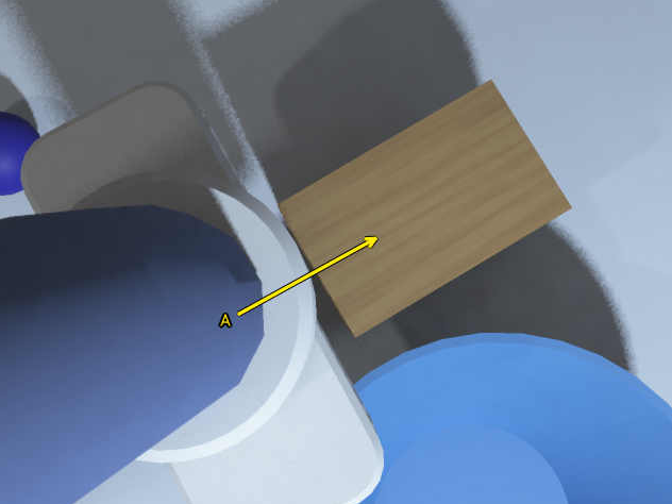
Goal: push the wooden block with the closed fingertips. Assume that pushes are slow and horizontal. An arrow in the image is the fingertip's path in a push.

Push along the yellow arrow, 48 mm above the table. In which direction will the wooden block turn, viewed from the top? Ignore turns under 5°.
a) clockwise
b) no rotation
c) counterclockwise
b
